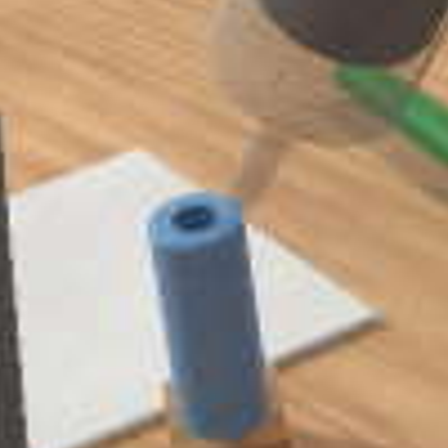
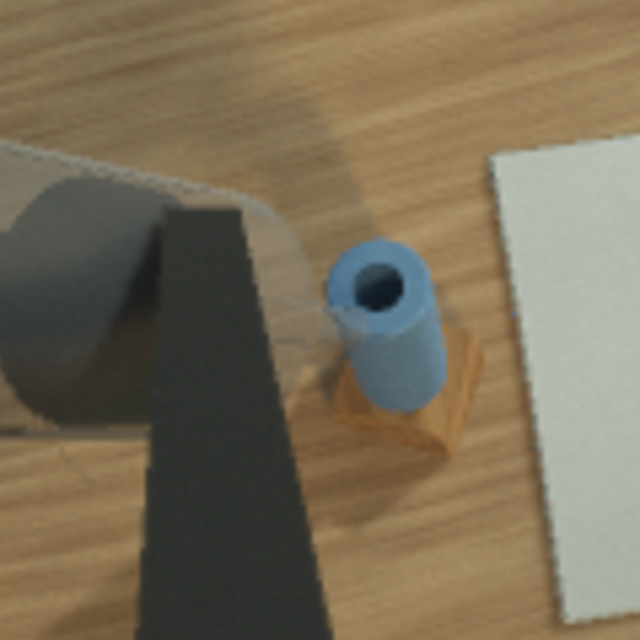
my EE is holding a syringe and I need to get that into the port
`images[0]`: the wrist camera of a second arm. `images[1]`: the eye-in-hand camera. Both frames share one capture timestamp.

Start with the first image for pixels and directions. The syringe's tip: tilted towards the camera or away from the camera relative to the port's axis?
Away
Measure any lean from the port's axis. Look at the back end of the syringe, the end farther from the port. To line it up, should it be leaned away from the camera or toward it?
Away
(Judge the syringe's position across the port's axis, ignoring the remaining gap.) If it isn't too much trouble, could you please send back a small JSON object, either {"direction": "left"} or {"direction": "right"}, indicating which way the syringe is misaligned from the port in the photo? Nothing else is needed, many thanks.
{"direction": "right"}
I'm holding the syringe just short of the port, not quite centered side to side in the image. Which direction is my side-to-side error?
Rightward.
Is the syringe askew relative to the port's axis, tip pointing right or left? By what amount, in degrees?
22.3° left
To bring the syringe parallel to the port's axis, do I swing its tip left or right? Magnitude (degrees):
22.3° right
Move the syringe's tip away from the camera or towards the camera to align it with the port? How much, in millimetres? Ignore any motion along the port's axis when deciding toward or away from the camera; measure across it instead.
0.3 mm away
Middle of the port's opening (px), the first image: (194, 218)
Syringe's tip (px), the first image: (242, 197)
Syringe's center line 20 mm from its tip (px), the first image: (299, 82)
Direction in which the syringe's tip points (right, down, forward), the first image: [-0.24, 0.72, 0.65]
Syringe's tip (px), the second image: (353, 328)
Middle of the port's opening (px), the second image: (377, 287)
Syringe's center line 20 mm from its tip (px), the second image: (232, 317)
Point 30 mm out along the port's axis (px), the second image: (338, 155)
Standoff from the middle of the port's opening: 2.0 mm
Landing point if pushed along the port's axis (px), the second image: (356, 335)
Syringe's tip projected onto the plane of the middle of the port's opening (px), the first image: (244, 212)
